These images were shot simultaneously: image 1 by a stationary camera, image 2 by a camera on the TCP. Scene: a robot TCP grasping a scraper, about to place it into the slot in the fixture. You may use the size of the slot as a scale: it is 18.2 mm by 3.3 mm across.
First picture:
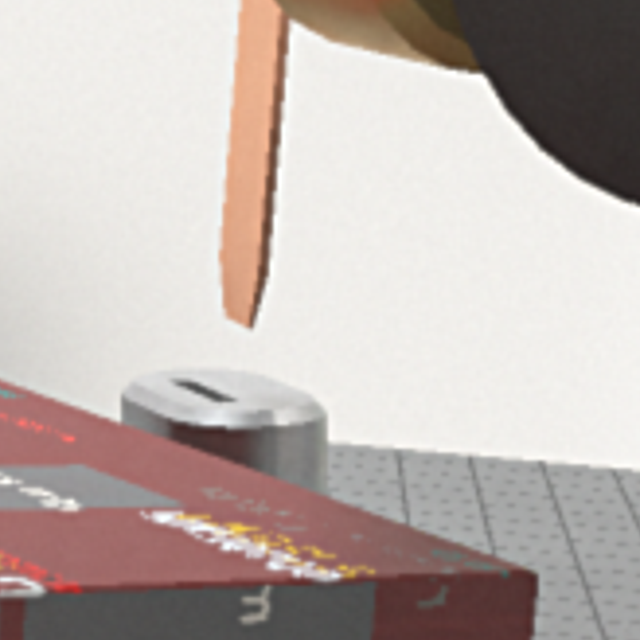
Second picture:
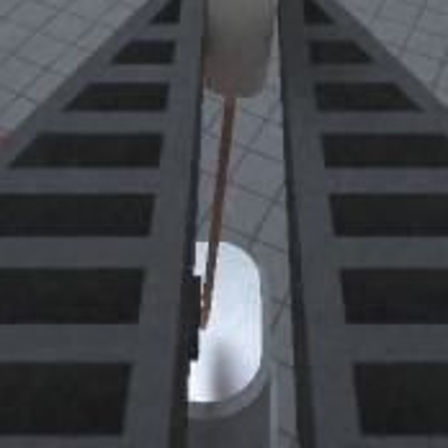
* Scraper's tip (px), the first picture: (238, 323)
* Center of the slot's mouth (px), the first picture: (203, 391)
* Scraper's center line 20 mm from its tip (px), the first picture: (250, 178)
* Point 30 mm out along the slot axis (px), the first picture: (201, 176)
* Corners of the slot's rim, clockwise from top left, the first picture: (168, 381), (189, 379), (240, 401), (218, 403)
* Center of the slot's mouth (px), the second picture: (192, 316)
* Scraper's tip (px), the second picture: (206, 304)
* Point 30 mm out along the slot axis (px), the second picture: (188, 200)
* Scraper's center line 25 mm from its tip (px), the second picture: (218, 203)
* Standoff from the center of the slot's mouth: 10 mm
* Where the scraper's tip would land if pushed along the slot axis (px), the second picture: (207, 342)
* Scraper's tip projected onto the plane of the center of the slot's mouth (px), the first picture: (239, 396)

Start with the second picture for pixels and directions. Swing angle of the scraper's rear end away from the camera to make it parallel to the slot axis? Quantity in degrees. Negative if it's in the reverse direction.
+1

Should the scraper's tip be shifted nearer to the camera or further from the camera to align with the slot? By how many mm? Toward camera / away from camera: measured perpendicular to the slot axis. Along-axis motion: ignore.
6 mm further

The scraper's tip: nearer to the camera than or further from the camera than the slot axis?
Nearer

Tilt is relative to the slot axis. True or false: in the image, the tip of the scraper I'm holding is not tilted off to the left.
False

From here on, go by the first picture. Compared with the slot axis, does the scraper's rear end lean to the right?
Yes

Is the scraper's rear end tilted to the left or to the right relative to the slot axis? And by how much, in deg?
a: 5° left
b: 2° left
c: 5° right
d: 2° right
c
